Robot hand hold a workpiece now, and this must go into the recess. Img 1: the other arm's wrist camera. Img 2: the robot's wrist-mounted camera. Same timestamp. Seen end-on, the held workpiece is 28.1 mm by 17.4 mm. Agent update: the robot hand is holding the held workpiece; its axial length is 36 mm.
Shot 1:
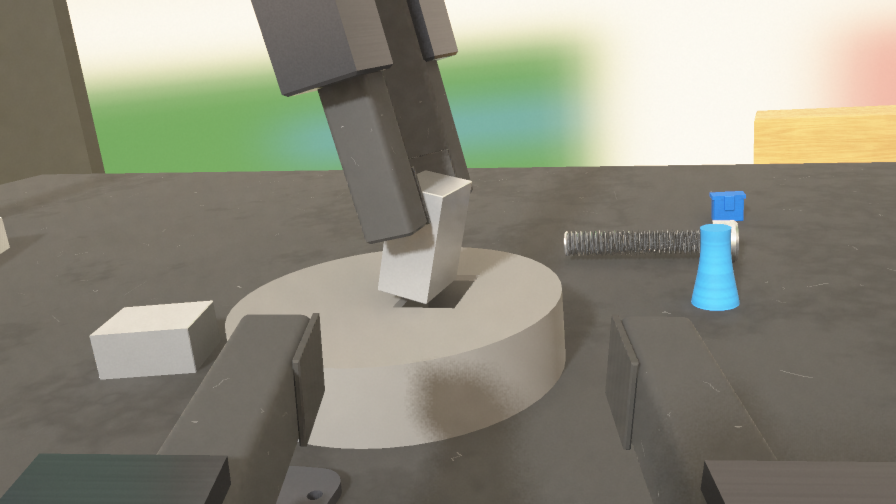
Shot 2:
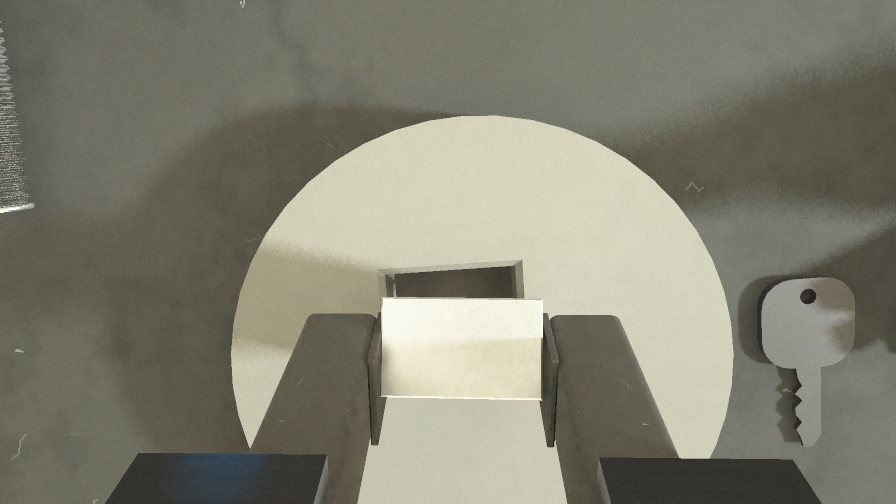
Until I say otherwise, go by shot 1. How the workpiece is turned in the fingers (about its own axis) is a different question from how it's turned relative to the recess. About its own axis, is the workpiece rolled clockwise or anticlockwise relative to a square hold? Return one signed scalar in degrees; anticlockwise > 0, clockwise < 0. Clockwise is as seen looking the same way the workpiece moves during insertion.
-0.3

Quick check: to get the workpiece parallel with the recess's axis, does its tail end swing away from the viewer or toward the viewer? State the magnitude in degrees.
away, 3.2°

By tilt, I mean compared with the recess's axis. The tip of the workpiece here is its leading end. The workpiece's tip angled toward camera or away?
away

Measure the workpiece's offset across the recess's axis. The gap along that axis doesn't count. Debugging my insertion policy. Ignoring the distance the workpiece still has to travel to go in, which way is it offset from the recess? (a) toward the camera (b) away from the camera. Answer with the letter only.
a

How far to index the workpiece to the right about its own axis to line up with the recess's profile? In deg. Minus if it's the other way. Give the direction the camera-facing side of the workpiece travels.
4.3

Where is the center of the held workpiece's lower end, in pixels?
[418, 284]

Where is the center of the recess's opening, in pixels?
[437, 290]

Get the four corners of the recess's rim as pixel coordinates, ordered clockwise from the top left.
[425, 276], [474, 276], [452, 306], [398, 305]

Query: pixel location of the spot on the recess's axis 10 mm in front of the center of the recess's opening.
[435, 262]

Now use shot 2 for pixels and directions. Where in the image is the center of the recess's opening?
[452, 311]

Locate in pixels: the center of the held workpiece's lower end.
[469, 339]

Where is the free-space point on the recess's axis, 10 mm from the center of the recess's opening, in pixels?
[452, 323]

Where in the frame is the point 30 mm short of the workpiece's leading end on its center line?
[462, 346]

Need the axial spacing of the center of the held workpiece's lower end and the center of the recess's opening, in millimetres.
3.2 mm

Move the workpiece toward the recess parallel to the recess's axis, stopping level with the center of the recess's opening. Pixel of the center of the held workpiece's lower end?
[469, 335]

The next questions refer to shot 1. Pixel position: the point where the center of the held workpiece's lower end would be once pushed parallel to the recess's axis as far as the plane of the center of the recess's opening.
[419, 293]

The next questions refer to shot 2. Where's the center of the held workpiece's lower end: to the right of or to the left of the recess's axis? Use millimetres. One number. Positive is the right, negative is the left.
3.7

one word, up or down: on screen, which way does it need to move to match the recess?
up

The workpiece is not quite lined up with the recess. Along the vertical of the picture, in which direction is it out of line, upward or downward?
Downward
